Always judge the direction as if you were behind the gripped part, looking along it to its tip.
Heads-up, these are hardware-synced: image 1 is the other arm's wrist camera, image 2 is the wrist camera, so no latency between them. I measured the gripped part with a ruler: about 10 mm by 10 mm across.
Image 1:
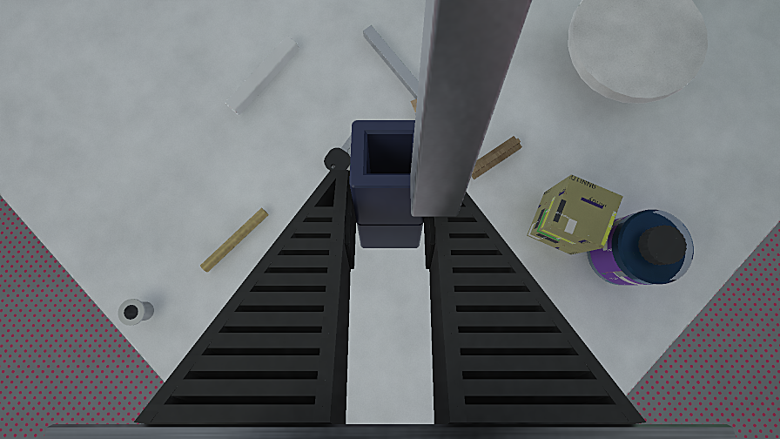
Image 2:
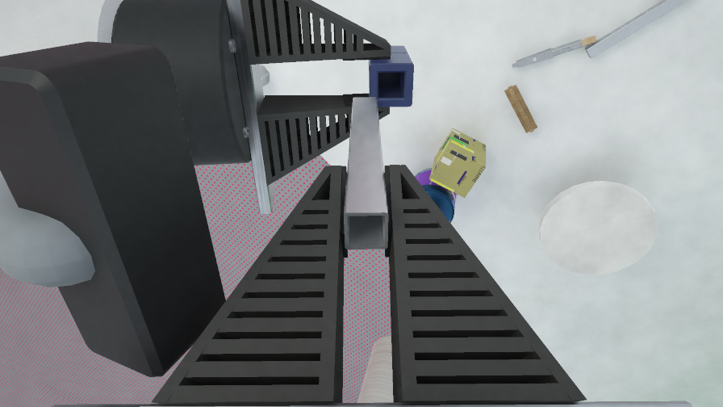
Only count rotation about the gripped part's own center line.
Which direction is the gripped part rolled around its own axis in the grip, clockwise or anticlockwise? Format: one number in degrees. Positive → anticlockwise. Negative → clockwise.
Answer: 0
